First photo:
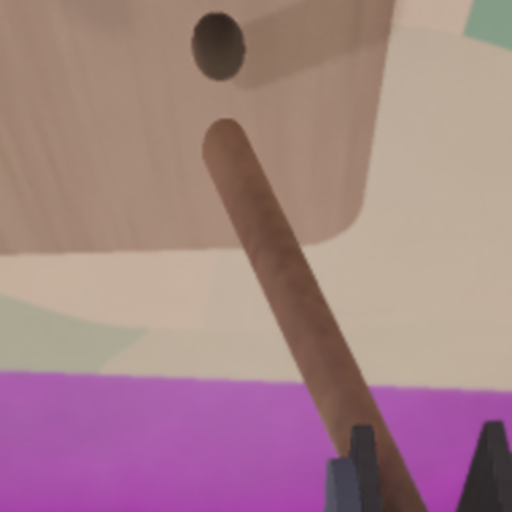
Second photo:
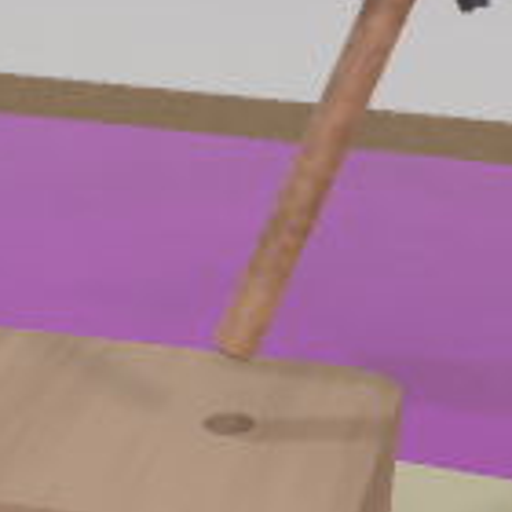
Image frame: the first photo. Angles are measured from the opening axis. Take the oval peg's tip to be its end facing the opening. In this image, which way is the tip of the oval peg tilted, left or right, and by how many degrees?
Left, 19 degrees
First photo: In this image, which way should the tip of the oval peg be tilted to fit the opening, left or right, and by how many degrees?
Right, 19 degrees
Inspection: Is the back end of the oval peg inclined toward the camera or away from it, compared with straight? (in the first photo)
The back end is inclined 7° toward the camera.
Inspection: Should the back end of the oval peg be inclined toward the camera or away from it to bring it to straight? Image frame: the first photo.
The back end should be inclined 7° away from the camera.
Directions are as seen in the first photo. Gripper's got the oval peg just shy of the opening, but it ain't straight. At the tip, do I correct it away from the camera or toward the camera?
Toward
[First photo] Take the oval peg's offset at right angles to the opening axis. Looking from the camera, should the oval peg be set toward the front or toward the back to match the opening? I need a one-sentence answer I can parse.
It should be set toward the front.
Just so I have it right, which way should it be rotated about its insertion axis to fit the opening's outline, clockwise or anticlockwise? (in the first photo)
Clockwise
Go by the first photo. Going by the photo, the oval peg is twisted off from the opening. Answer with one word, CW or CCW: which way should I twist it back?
CW
